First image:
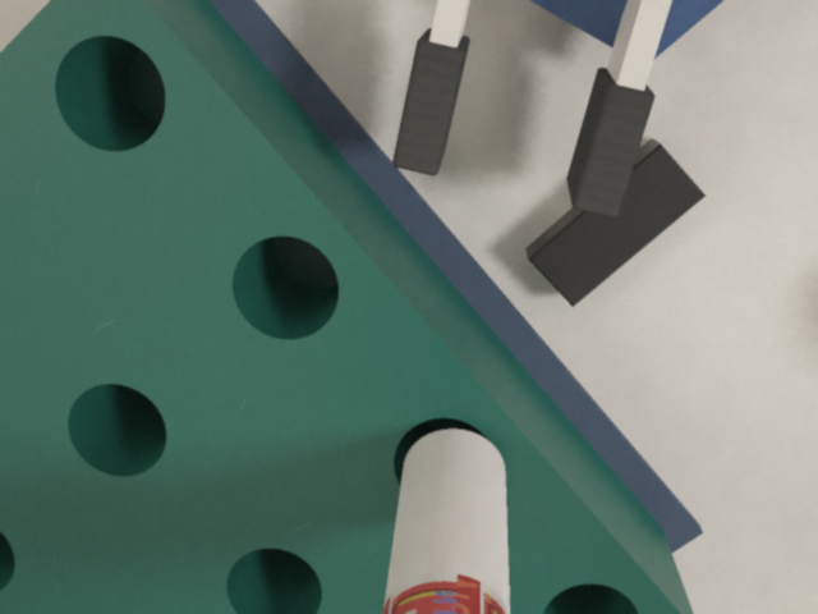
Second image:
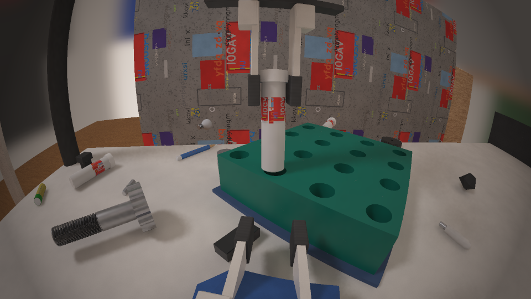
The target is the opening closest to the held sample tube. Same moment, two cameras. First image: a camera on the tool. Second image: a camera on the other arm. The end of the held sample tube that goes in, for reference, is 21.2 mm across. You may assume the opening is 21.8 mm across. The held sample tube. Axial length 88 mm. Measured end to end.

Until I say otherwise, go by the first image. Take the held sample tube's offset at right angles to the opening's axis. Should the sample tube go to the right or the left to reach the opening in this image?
The left
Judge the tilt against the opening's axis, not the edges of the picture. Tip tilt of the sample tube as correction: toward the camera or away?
As correction, the tip should be tilted 8° away from the camera.
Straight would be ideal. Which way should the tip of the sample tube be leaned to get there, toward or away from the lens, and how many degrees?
Away from the lens, 8°
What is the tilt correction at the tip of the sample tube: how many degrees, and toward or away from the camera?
8° away from the camera
